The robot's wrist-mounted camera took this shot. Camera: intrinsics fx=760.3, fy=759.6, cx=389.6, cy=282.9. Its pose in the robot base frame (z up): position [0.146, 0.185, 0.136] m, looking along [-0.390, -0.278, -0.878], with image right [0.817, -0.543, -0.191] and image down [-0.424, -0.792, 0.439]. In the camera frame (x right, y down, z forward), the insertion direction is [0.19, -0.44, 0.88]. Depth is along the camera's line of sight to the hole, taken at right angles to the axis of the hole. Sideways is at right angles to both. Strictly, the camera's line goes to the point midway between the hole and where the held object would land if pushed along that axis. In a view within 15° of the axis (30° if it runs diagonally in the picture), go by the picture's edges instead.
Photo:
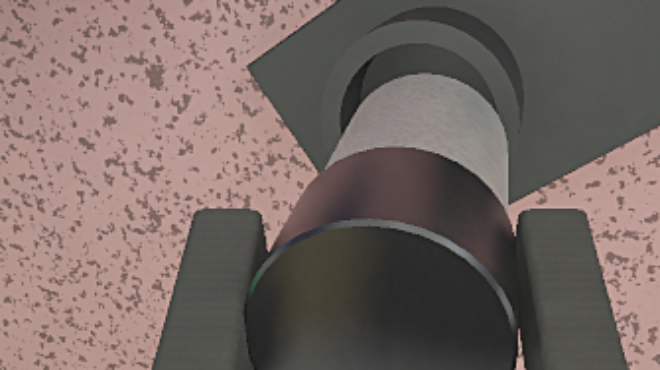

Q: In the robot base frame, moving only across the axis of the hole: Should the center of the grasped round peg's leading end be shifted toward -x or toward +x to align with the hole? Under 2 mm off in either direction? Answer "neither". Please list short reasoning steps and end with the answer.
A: Move to the right ≈ -3.6 mm, along [0.48, -0.88, 0.00]
Move away from the viewer ≈ -1.5 mm, along [-0.88, -0.48, 0.00]
x: -3.6 × 0.48 + -1.5 × -0.88 = -0.4 mm
Final answer: neither
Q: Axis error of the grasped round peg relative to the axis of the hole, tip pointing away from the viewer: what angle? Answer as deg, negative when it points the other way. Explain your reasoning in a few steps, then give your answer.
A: Tip at (425, 155)
50 mm back along its center line: (384, 318)
If it were straight, that would be at (357, 287)
The difference has a component of 14.4 px away from the viewer
At about 7.81 px/mm, that's 14.4 / 7.81 = 1.8 mm
Its back end leans asin(1.8 / 50) = 2° that way, so its tip points toward the viewer
Final answer: -2
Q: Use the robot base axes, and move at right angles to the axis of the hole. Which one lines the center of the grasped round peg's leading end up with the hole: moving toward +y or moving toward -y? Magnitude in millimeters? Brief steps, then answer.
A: Move to the right ≈ -3.6 mm, along [0.48, -0.88, 0.00]
Move away from the viewer ≈ -1.5 mm, along [-0.88, -0.48, 0.00]
y: -3.6 × -0.88 + -1.5 × -0.48 = 3.9 mm
Final answer: +y, 3.9 mm
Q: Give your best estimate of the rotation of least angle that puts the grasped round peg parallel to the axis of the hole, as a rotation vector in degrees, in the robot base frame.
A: [-5, -1, 0]
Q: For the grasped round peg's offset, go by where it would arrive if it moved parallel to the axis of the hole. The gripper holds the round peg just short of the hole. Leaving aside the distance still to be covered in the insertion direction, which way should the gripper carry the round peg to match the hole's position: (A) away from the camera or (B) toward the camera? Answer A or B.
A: B
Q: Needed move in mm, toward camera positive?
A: 1.5 mm
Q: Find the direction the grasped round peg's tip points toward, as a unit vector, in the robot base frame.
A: [-0.01, 0.09, -1.00]
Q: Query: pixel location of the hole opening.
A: (417, 125)
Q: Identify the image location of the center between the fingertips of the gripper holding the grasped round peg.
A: (390, 241)
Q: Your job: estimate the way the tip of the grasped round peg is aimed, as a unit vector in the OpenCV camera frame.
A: [0.13, -0.51, 0.85]
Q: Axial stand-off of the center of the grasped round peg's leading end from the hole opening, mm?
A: 7.0 mm
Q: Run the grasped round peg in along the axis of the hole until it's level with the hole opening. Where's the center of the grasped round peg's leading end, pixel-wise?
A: (431, 143)
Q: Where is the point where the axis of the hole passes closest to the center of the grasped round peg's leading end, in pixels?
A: (411, 136)
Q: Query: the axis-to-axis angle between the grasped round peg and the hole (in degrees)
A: 5 deg
